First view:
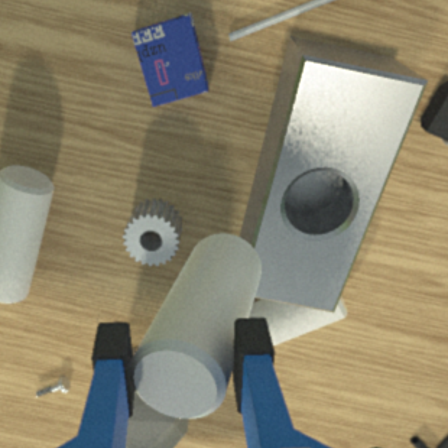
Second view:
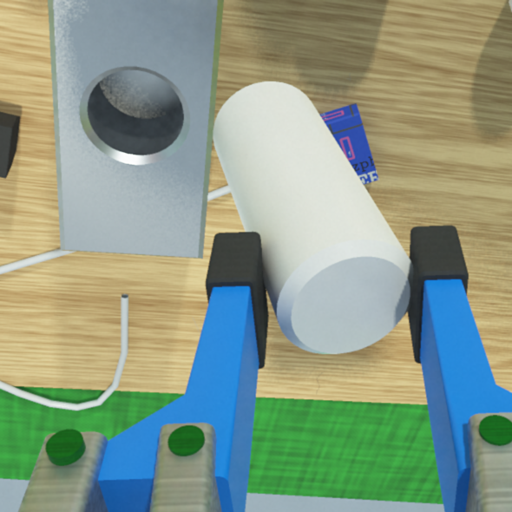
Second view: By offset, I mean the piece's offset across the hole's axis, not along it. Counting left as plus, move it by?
32.5 mm
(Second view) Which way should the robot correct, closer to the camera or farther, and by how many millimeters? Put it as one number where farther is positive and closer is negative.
+15.9 mm
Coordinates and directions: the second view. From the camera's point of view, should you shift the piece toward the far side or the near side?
The far side
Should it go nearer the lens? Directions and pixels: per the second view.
No
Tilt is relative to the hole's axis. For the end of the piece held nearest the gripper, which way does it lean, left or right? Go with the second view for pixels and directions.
right
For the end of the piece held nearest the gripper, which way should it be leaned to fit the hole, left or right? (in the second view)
left
